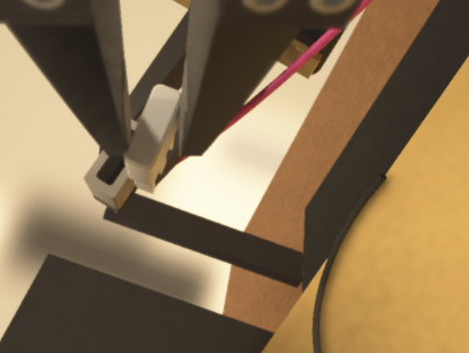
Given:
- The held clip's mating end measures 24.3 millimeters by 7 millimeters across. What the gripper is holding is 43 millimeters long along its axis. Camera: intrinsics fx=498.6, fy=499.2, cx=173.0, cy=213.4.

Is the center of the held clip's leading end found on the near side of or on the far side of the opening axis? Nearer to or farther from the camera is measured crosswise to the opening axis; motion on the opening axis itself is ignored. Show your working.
Tip at (155, 166), opening at (120, 156)
Gap along the axis ≈ 7.0 mm
Pushed straight in, it lands at (155, 171)
Its miss has a component of 19.8 px to the near side
Scale that way ≈ 2.34 px/mm
Offset = 19.8 / 2.34 = 8.5 mm
Answer: Near side
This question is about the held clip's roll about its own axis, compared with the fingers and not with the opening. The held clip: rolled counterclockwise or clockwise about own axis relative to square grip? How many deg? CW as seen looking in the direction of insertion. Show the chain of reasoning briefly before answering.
Across its tip, its midline runs from (147, 163) to (163, 169)
Square in the fingers, that would run from (146, 166) to (164, 166)
So it's rolled about 22° clockwise
Answer: 22 deg clockwise
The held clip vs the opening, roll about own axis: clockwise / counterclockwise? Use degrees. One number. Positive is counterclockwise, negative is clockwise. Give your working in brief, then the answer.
Across its tip, its midline runs from (147, 163) to (163, 169)
Matched to the opening, that would run from (147, 161) to (162, 170)
So it's rolled about 11° counterclockwise
Answer: 11
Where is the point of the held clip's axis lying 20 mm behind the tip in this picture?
(154, 149)
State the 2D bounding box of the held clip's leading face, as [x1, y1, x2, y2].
[136, 138, 173, 194]
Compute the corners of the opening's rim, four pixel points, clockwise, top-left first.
(129, 127), (145, 137), (111, 186), (94, 176)
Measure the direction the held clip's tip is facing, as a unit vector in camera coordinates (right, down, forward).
[-0.02, 0.20, 0.98]
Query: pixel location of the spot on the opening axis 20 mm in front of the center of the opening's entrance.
(115, 139)
